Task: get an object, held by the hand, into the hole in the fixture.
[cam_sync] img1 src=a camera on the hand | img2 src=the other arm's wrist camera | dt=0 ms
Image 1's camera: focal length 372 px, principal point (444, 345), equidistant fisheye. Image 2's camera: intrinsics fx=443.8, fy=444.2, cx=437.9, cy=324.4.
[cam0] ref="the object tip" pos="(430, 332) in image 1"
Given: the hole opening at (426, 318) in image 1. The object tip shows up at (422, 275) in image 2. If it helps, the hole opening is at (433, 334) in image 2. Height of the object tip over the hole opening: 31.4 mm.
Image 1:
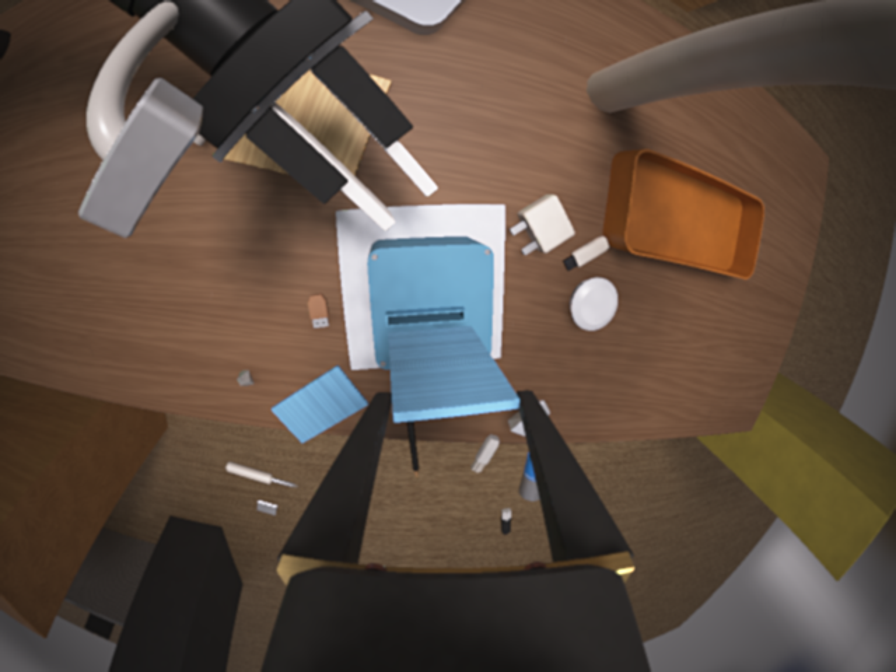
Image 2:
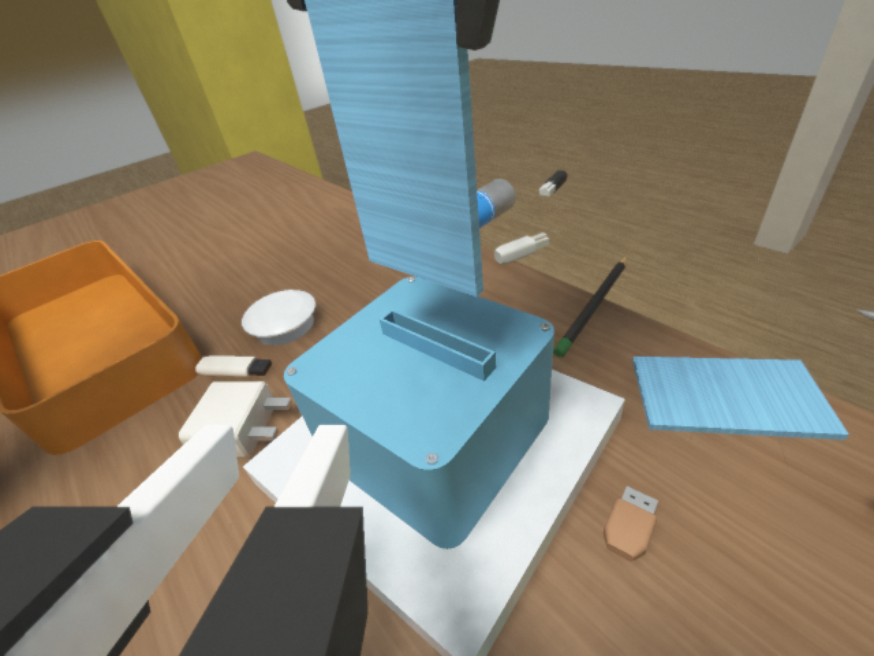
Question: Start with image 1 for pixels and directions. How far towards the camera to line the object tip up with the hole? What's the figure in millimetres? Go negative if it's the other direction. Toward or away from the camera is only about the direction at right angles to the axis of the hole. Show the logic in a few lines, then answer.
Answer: Image 1: tip at (430, 332), hole at (426, 318)
Image 2: tip at (422, 275), hole at (433, 334)
Let g be the gap along the axis, d the offset away from image 1's camera, and s the offset to the right in image 1
s ≈ -0.4 mm
In image 1 it looks 9.1 mm out along the axis: 0.34 g + 0.94 d = 9.1
In image 2 it looks 23.0 mm out along the axis: 0.76 g + 0.57 d + 0.31 s = 23.0
Solving: g = 31.8 mm, d = -1.8 mm
Final answer: -1.8
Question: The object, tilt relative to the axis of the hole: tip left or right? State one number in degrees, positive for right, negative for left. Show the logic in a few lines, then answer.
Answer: Tip at (430, 332)
50 mm back along its center line: (442, 367)
If it were straight, that would be at (442, 367)
The difference has a component of 0.0 px left
At about 1.98 px/mm, that's 0.0 / 1.98 = 0.0 mm
Its back end leans asin(0.0 / 50) = 0° that way
Final answer: 0
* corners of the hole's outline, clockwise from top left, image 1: (387, 316), (464, 311), (463, 320), (388, 325)
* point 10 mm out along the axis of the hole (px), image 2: (430, 316)
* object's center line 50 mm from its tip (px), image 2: (399, 139)
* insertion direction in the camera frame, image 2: [0.12, 0.77, 0.63]
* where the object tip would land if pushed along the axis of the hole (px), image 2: (432, 337)
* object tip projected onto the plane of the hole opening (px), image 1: (425, 316)
